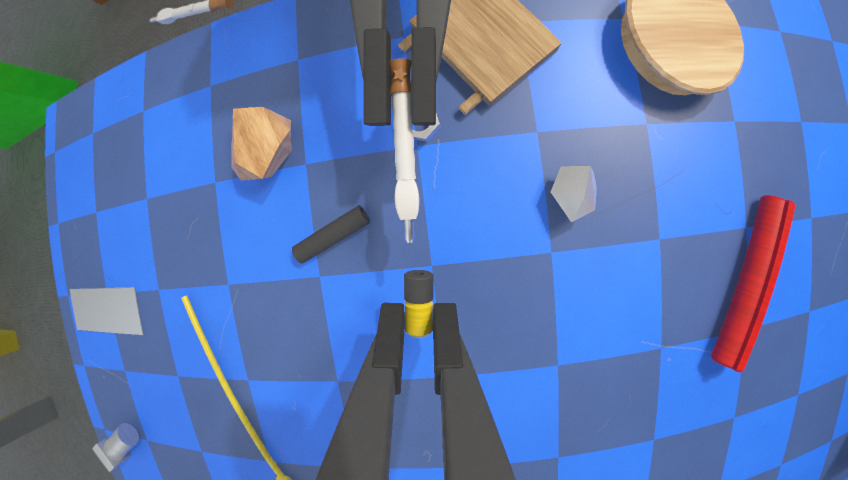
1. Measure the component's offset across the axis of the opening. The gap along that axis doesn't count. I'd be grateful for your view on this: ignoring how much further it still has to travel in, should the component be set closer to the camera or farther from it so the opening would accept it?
closer
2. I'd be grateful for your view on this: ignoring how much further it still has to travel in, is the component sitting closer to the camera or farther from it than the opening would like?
farther
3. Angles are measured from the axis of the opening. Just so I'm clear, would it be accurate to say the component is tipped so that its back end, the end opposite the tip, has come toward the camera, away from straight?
No
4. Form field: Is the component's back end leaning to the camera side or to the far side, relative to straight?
The back end leans 6° to the far side.
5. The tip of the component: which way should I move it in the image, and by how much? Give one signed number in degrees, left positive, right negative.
3°
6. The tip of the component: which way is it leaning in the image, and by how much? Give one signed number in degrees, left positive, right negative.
-3°
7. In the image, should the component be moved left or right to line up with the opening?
Right
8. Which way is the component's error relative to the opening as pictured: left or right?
Left
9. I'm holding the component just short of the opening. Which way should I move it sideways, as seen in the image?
Right.
